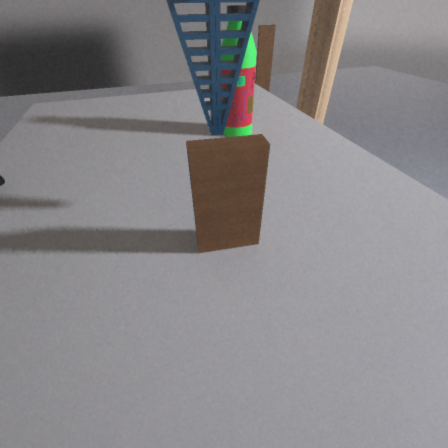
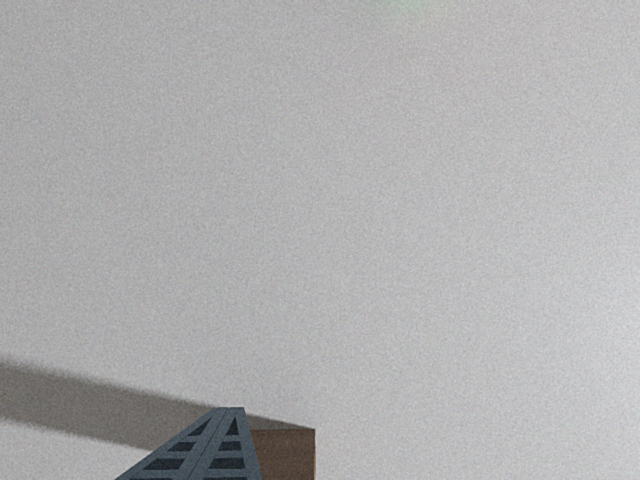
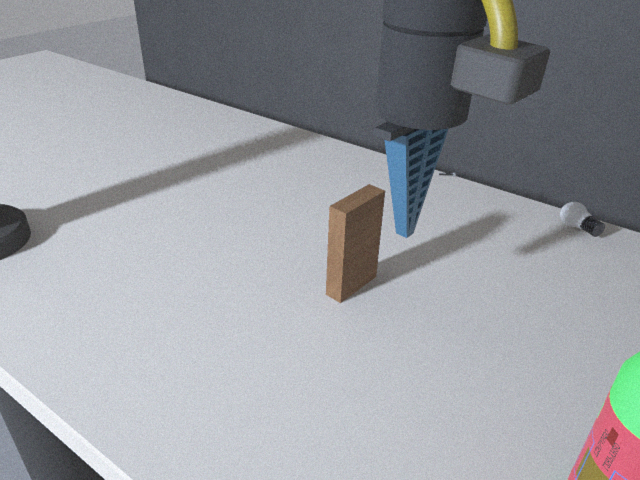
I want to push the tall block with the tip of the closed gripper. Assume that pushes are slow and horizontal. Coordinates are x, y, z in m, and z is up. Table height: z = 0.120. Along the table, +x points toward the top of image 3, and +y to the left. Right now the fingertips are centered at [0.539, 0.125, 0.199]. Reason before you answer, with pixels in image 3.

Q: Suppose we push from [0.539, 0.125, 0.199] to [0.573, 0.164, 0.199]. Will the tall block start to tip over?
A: Center of mass: [354, 244]
Path: [404, 233] to [352, 209]
The push is 0.079 m up, and the edge of the base is 0.009 m past the center of mass.
Tipping takes table friction over about 0.1, and most tables have more.
Answer: Yes
